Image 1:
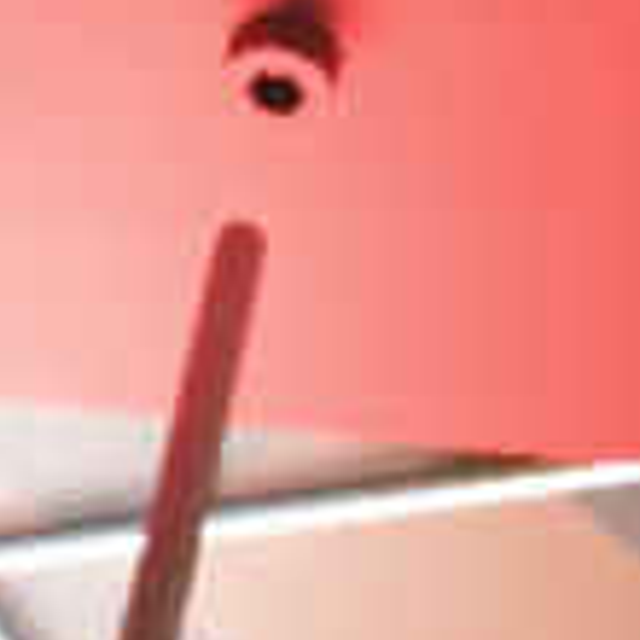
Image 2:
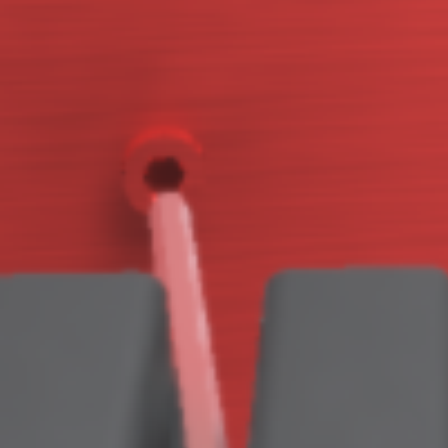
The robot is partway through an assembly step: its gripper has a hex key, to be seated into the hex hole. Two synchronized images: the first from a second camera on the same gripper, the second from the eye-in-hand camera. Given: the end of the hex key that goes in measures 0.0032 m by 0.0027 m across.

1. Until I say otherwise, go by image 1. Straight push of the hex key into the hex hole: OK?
Yes. It's lined up and straight, so push it straight in.
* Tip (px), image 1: (243, 235)
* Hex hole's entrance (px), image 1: (275, 93)
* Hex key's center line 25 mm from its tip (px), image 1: (164, 573)
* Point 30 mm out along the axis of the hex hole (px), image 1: (187, 466)
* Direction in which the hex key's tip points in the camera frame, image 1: [0.12, -0.68, 0.72]
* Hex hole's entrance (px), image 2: (164, 177)
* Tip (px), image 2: (169, 209)
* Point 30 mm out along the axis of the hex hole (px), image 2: (177, 274)
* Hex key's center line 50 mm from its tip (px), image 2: (195, 421)
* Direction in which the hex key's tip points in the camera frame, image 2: [-0.18, -0.06, 0.98]
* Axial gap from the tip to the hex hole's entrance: 12 mm
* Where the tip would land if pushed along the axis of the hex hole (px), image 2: (164, 174)
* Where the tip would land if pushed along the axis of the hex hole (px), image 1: (275, 96)
